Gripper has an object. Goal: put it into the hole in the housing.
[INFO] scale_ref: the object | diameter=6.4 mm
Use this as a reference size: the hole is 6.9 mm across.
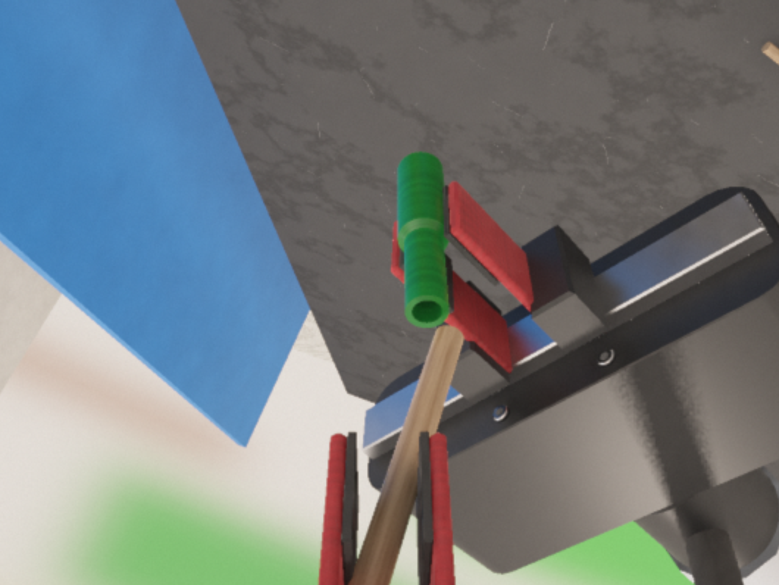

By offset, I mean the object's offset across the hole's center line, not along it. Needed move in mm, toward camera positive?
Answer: 4.2 mm
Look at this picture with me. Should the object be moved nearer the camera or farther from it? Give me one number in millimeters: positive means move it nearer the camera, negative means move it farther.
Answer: +4.2 mm
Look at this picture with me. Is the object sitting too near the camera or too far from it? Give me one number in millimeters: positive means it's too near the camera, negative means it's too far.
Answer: -4.2 mm
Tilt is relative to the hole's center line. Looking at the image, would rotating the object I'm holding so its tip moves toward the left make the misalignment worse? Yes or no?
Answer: No
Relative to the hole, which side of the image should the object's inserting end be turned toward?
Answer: Left
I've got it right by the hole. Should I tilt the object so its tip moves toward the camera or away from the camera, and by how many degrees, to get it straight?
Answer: Tip toward the camera, 2.4°
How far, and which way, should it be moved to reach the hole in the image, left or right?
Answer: 4.6 mm left
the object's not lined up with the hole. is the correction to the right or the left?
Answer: to the left
